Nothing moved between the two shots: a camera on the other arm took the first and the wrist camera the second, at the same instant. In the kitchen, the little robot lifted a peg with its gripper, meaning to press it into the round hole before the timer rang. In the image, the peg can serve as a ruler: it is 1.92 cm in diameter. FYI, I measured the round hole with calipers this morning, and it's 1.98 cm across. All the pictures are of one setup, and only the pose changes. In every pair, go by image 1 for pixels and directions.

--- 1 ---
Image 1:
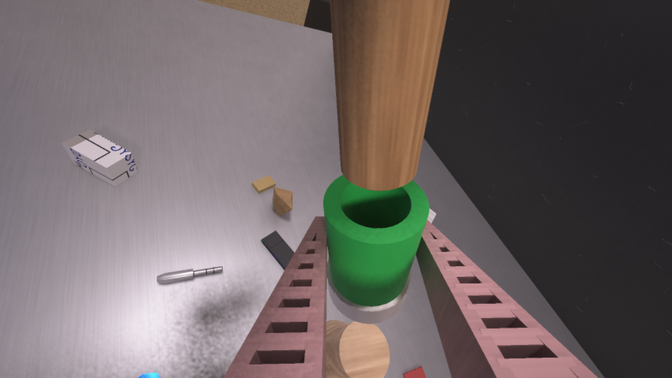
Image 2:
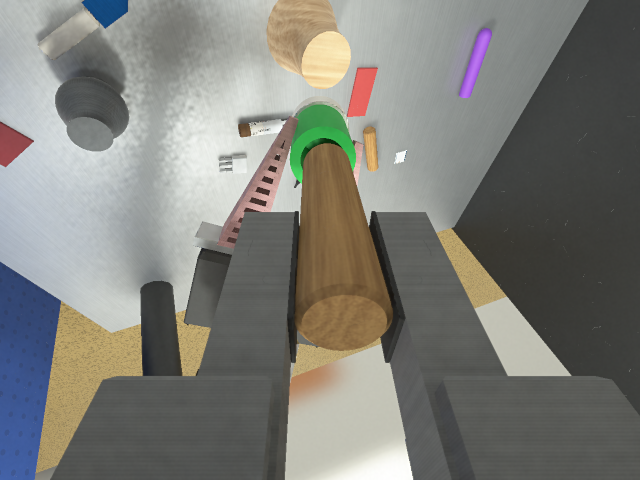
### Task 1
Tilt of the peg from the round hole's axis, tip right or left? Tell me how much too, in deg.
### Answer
2° right

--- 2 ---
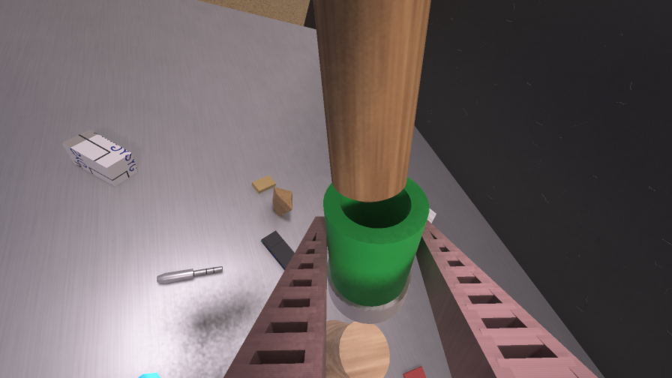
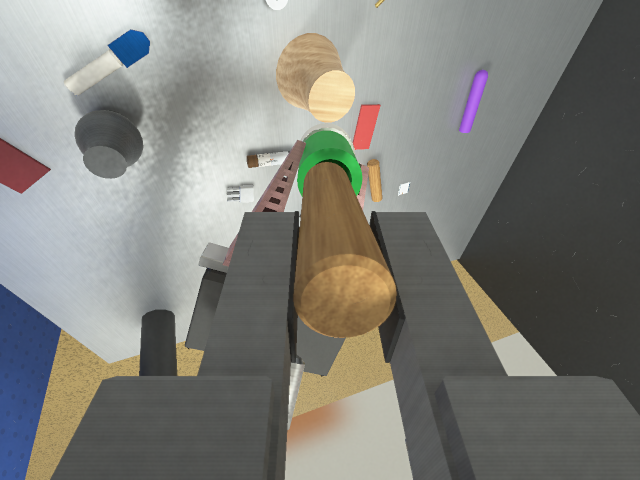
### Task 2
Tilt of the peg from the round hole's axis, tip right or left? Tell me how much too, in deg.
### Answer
3° right
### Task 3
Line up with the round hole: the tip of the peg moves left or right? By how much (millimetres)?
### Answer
2 mm right

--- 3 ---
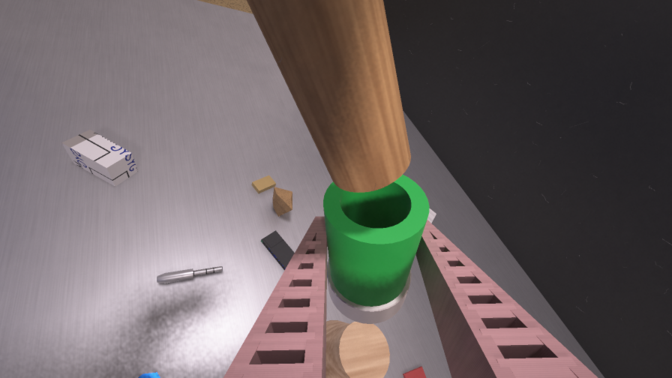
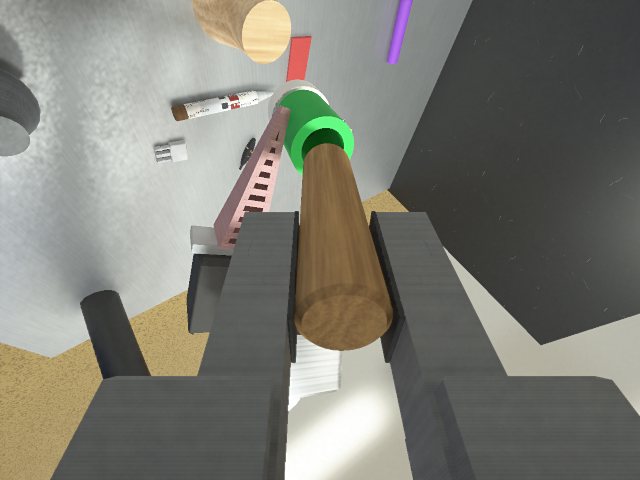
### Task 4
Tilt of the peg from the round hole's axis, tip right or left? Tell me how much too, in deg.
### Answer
17° right
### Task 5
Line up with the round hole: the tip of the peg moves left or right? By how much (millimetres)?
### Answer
2 mm right
